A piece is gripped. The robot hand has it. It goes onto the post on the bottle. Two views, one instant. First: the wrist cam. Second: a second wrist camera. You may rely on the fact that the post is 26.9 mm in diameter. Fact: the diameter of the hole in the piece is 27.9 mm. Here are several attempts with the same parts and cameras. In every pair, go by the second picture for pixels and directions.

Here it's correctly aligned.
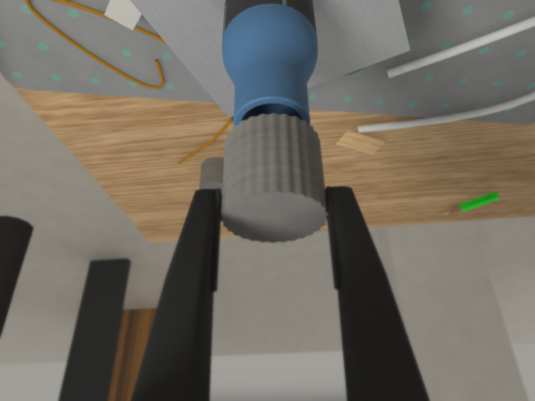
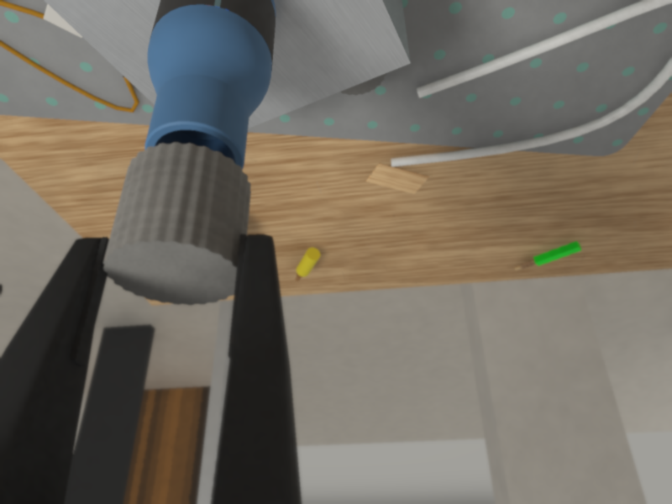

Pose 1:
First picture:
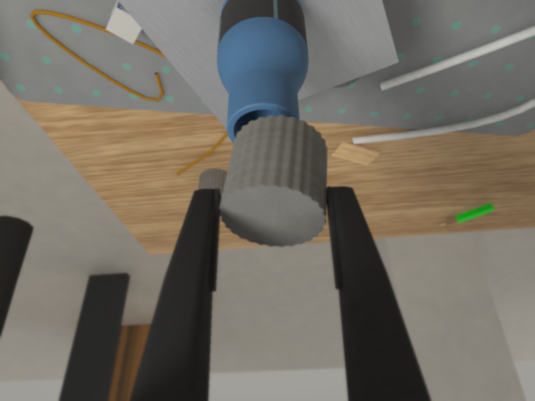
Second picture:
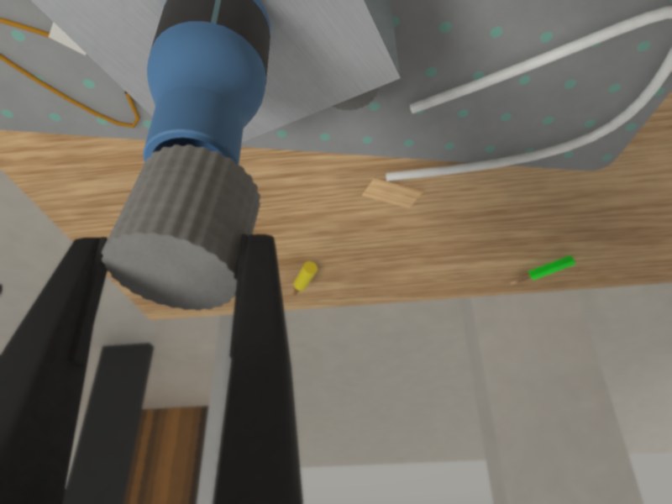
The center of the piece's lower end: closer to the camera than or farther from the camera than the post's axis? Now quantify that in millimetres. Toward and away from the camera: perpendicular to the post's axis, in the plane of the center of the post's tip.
5.1 mm closer
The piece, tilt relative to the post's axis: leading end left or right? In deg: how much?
8° right
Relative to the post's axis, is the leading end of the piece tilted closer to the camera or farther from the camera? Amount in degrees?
1° farther
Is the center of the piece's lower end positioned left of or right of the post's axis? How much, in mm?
4.1 mm right
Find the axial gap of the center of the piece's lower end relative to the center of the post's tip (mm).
12.5

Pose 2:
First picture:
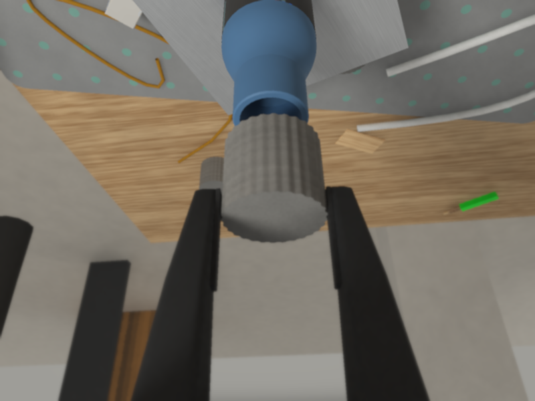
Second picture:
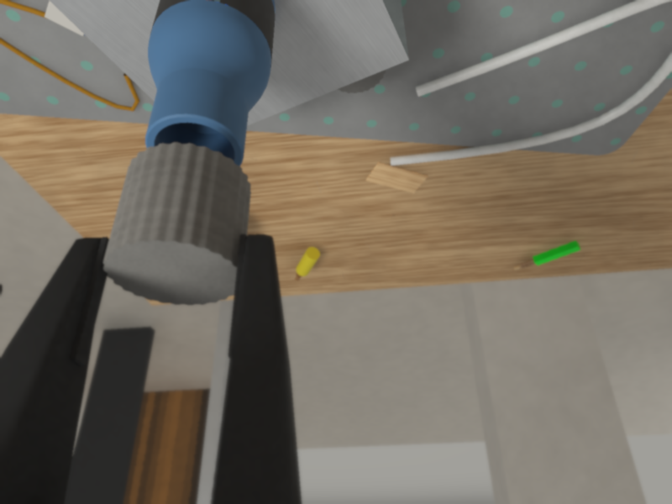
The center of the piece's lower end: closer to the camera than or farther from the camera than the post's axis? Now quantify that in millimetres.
0.1 mm farther
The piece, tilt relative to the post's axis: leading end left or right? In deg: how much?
0°
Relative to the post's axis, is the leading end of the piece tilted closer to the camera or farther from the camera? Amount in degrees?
0°
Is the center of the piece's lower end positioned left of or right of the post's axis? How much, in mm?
0.4 mm right
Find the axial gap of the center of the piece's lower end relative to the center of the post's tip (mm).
11.7

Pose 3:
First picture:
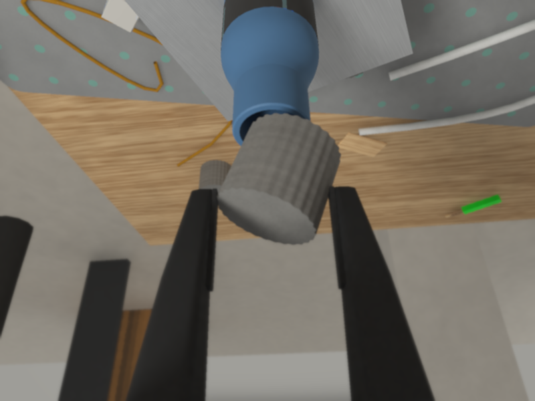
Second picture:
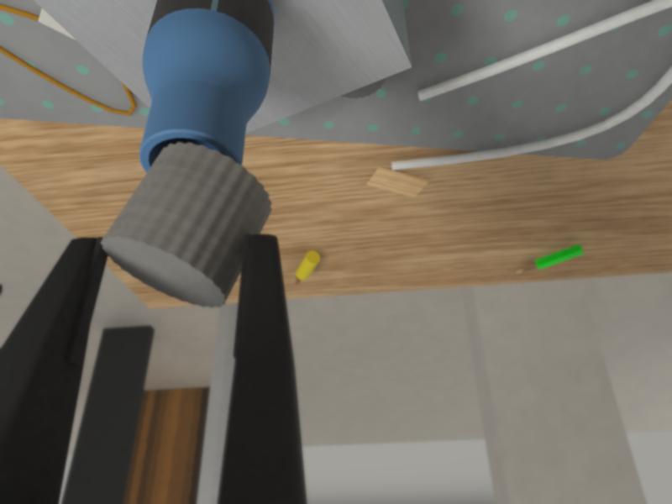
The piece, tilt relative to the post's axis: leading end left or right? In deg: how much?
19° right
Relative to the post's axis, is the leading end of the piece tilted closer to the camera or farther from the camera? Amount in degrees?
9° closer
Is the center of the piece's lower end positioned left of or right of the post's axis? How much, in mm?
7.2 mm right
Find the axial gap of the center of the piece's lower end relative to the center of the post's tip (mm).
5.8
